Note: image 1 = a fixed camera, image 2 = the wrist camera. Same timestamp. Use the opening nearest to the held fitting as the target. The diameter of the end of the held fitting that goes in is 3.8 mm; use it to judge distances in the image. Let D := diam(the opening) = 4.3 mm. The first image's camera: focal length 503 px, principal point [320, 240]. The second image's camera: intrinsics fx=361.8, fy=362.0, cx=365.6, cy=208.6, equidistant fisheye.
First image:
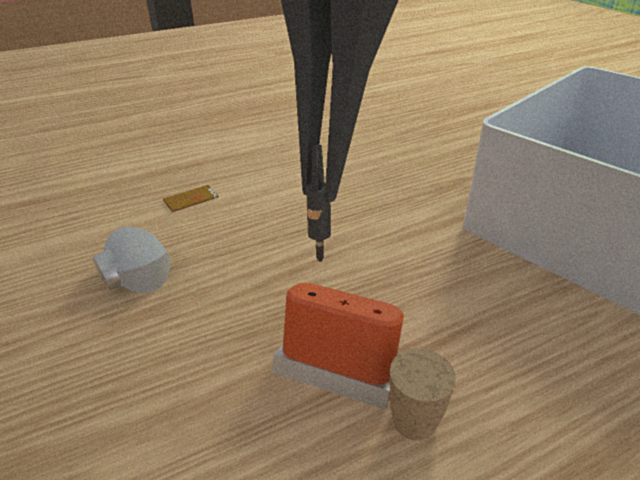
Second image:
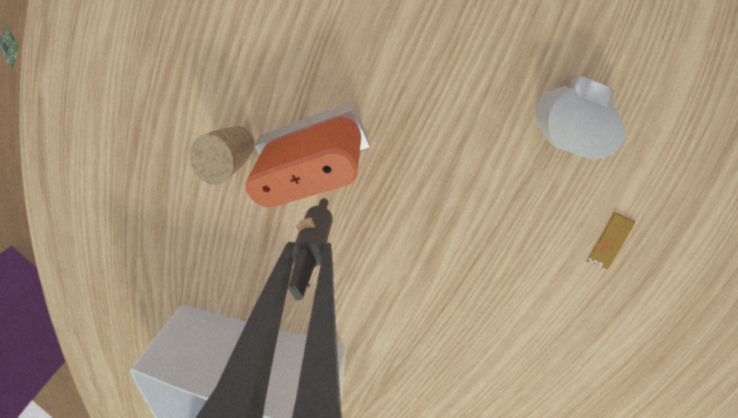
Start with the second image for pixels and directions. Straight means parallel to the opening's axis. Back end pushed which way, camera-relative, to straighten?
Away from the camera.

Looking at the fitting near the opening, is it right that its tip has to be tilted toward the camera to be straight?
Yes

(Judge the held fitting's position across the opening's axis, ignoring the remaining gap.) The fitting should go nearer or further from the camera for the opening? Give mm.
Nearer, 4.2 mm.

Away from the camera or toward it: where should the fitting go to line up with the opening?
Toward it

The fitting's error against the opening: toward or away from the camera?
Away

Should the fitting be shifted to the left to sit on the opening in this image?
Yes

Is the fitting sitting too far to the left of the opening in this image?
No

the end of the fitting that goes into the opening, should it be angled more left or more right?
left

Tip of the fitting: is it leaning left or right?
Right.

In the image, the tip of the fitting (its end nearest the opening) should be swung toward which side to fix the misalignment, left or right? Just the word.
left
